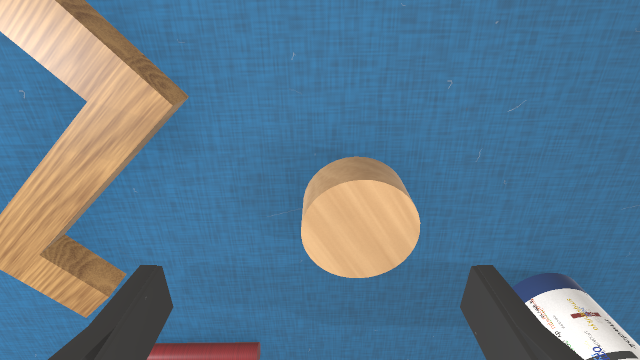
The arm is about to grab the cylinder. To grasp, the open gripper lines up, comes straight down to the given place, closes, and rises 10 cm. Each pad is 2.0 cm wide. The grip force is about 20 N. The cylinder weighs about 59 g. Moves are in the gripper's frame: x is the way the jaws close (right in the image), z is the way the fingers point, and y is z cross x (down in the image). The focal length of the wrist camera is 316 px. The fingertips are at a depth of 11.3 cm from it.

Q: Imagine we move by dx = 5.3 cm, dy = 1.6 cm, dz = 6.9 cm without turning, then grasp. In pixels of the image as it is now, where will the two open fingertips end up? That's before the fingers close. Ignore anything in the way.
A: [316, 217] and [499, 218]

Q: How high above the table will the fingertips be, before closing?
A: 1.7 cm

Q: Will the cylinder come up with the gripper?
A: No

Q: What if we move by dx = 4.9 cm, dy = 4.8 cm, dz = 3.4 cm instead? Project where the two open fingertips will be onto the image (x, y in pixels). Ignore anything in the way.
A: [309, 307] and [512, 307]

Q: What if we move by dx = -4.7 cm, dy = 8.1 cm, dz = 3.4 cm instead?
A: [140, 348] and [327, 347]

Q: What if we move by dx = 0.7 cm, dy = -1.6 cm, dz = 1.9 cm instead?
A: [197, 219] and [470, 219]

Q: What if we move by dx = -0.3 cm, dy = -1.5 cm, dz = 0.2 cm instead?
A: [151, 248] and [461, 248]
